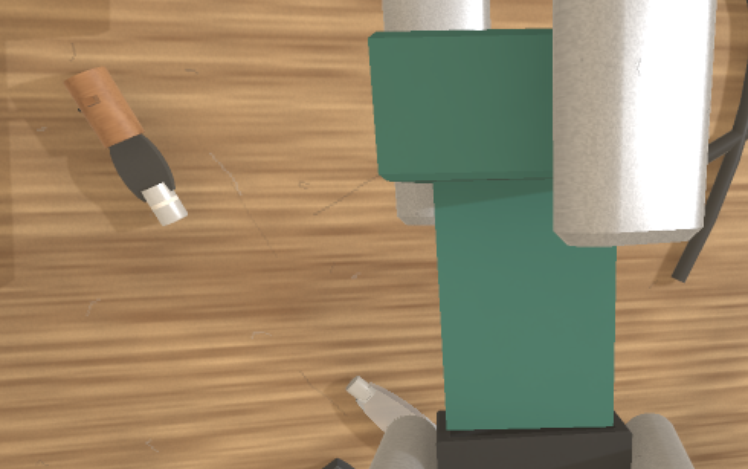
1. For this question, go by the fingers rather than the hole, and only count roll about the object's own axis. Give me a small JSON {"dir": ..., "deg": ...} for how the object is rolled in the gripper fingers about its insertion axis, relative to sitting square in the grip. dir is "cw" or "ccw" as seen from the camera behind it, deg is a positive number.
{"dir": "cw", "deg": 27}
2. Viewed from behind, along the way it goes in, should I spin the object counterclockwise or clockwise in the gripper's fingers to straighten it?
counterclockwise
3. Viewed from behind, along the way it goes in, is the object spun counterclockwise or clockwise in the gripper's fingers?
clockwise
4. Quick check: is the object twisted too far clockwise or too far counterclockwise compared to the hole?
clockwise
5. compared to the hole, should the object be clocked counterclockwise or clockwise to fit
counterclockwise
